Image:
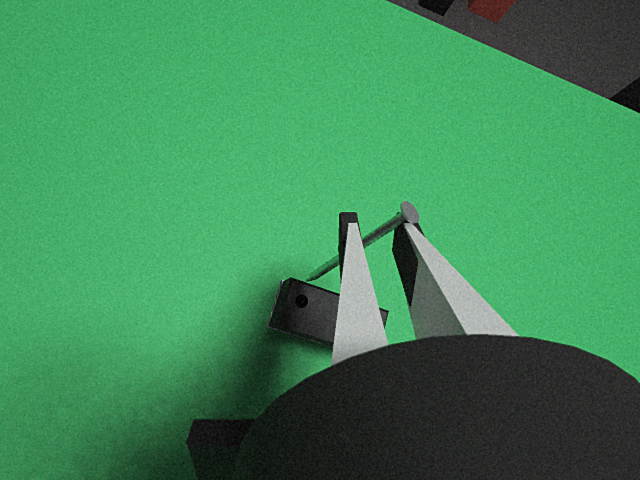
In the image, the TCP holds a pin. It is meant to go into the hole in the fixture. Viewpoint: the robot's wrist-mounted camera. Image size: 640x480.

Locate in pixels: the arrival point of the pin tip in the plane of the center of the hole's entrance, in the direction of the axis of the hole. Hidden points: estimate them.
(301, 282)

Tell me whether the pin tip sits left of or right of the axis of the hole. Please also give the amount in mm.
0.0 mm

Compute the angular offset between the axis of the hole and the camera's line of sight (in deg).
13 deg

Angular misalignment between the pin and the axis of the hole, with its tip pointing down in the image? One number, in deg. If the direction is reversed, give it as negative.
18

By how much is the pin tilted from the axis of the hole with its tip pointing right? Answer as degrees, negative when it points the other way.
-23

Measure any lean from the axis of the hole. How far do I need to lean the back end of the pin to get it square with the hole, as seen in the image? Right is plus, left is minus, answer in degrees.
-23°

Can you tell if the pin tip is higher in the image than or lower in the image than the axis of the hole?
higher

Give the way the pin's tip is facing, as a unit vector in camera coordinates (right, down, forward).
[-0.60, 0.45, 0.66]

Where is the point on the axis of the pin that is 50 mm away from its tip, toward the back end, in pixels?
(372, 237)

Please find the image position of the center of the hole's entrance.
(301, 301)
